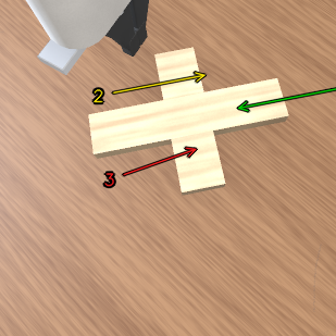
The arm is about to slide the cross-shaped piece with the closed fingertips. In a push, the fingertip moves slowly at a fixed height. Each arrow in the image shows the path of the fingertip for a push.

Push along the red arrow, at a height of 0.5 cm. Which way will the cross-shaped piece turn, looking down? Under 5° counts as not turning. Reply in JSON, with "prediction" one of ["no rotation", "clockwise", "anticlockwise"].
{"prediction": "anticlockwise"}
